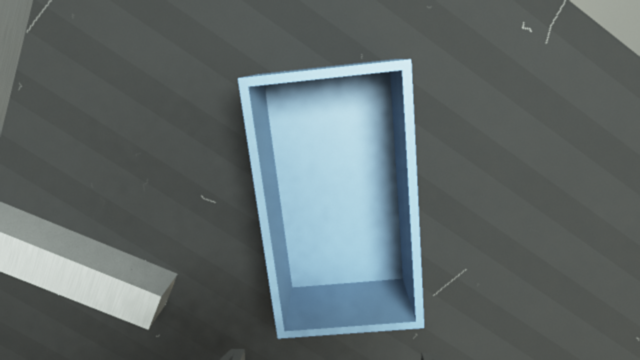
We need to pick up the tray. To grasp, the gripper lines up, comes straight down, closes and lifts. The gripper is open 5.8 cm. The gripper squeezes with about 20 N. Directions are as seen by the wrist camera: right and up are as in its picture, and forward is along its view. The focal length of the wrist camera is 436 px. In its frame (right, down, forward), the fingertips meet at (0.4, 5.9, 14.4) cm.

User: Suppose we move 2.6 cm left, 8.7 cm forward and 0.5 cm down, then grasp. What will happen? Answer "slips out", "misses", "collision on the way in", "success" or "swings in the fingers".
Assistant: success

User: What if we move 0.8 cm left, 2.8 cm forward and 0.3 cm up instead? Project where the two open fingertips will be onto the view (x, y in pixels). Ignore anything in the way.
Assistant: (236, 322) and (384, 324)

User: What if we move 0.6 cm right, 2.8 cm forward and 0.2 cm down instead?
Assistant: (271, 332) and (418, 334)

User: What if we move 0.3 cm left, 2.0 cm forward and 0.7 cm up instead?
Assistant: (247, 317) and (401, 320)
